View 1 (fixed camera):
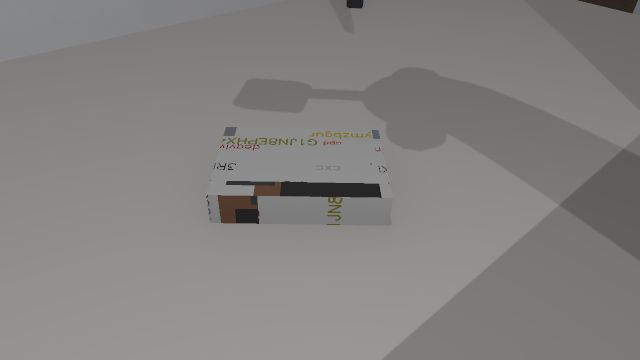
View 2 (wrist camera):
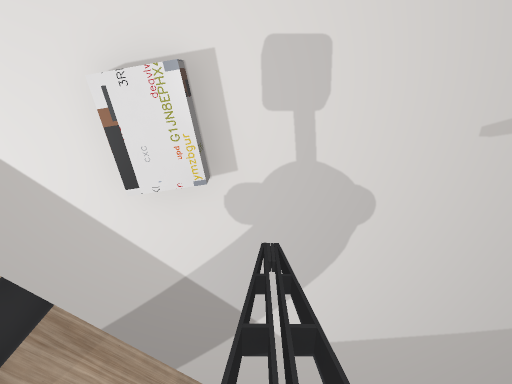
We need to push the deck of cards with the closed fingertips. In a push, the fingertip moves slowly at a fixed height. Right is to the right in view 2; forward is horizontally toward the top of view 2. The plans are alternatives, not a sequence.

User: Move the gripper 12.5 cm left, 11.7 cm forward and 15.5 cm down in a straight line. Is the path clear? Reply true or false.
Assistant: false

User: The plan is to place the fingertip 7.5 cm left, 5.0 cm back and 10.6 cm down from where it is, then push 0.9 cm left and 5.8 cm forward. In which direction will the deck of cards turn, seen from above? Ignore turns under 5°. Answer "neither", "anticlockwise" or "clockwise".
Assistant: neither

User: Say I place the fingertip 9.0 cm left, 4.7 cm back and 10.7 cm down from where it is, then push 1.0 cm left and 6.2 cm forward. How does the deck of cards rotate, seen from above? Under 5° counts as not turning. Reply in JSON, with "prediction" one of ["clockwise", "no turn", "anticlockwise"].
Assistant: {"prediction": "clockwise"}
